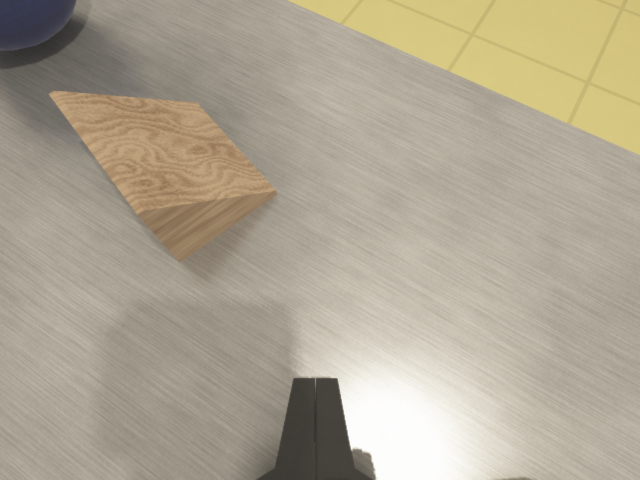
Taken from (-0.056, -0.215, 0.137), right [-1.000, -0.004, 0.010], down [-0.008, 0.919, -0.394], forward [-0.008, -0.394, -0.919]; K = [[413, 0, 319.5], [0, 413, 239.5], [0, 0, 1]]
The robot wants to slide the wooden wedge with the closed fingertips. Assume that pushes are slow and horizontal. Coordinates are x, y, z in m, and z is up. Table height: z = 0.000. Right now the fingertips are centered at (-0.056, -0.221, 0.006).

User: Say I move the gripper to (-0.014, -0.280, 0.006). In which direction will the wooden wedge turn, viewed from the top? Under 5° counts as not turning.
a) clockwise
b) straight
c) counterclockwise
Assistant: b

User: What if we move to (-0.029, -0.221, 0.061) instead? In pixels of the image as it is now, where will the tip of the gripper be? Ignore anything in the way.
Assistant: (156, 377)
